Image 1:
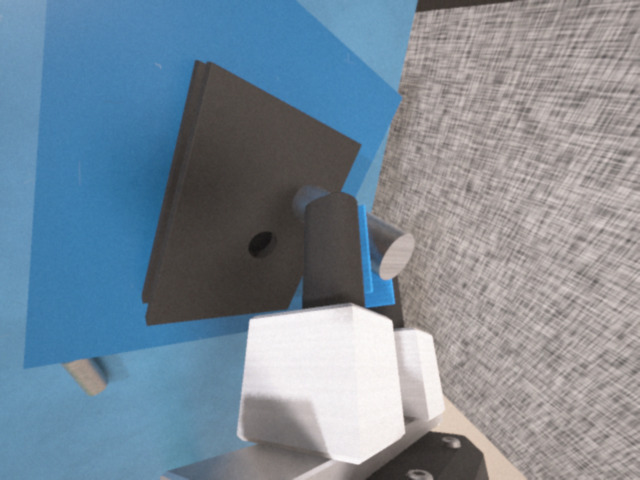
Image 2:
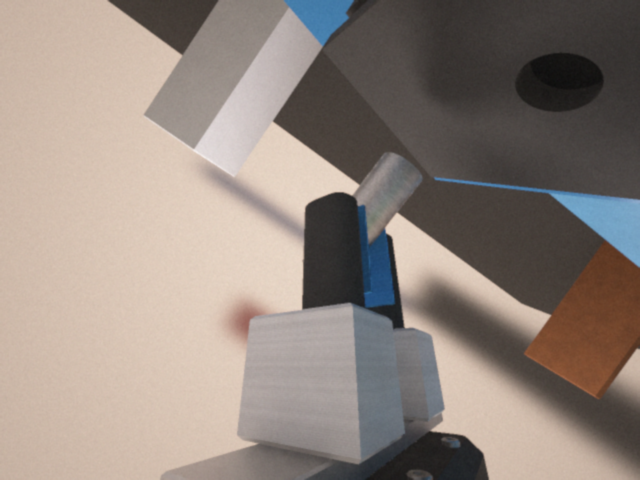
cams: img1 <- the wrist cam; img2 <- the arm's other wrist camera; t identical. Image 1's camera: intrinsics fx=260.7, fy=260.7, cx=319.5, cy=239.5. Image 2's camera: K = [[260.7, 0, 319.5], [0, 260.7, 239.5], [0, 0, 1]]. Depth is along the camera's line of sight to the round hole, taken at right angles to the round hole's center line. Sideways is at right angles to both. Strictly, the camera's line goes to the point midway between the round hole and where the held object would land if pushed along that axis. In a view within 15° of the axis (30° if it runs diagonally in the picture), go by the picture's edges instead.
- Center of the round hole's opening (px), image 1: [263, 245]
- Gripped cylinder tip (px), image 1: [308, 202]
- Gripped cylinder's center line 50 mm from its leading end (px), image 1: [388, 252]
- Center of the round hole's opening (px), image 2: [554, 85]
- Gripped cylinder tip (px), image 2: [402, 167]
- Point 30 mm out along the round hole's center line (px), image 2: [488, 180]
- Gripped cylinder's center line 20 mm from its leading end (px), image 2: [371, 207]
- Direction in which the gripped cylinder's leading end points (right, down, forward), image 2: [0.61, -0.79, -0.05]
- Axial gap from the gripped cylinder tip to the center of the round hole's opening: 26.7 mm
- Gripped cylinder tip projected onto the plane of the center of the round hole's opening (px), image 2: [440, 112]
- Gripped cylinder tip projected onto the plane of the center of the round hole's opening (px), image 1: [282, 183]

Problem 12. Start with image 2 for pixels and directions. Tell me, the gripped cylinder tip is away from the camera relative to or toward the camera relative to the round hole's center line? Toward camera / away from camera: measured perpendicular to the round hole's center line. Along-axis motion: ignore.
Away

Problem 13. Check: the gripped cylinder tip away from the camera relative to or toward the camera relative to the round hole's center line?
Away

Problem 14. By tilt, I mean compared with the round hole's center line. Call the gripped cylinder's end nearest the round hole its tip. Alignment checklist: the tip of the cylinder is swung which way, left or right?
right

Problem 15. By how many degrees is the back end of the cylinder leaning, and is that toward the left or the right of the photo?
3°, toward the left.

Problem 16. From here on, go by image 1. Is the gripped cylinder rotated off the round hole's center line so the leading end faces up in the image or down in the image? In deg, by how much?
Down, 3 deg

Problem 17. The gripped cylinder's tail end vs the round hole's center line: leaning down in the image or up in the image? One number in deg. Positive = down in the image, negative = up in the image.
-3
